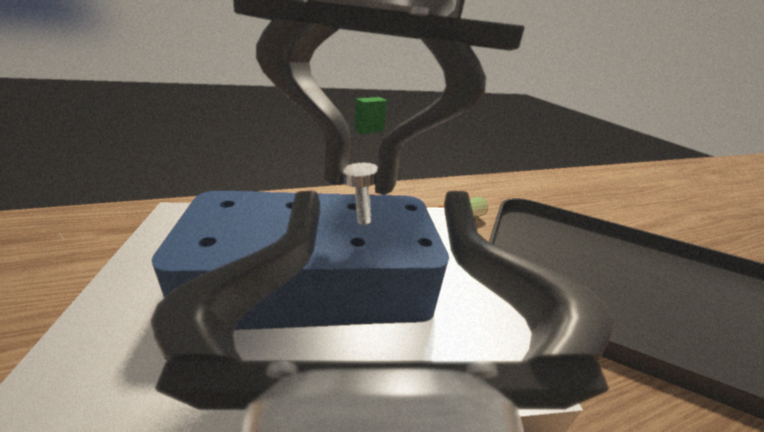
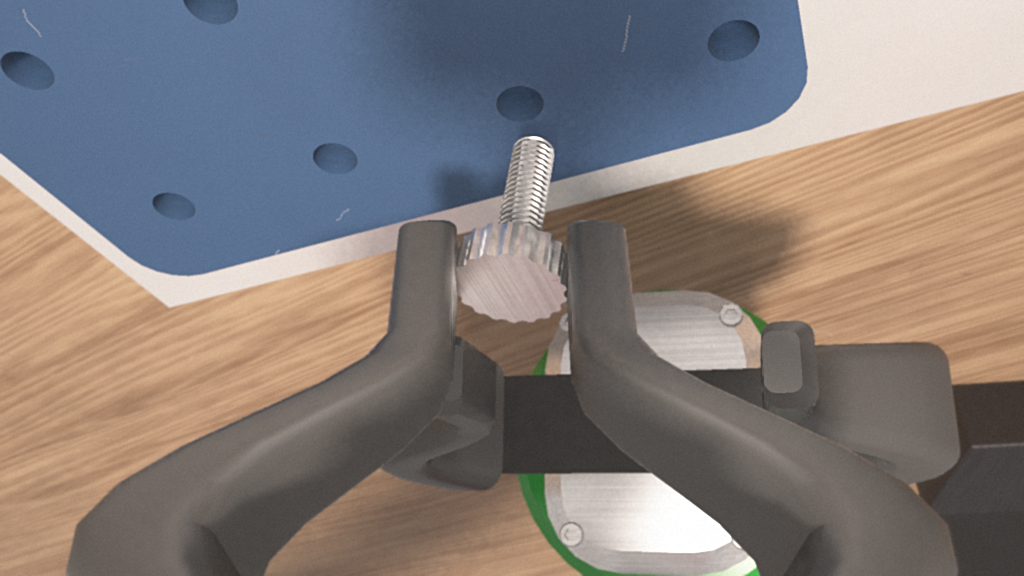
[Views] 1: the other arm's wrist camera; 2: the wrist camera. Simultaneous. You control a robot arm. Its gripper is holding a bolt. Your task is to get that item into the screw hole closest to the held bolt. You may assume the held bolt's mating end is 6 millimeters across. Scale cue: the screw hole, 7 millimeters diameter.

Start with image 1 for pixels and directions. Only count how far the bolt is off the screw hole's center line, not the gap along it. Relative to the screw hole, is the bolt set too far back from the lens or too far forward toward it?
Too far back from the lens, 1 mm.
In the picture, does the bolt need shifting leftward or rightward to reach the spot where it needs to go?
It needs shifting leftward.
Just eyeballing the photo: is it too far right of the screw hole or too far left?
It's too far right.
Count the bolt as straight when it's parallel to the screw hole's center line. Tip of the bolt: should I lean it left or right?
Left.
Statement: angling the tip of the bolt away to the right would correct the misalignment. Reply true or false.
false
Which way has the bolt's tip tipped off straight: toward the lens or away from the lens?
Toward the lens, by 2°.
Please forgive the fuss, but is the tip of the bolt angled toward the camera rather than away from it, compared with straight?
Yes
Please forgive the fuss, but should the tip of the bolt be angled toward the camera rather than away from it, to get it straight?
No
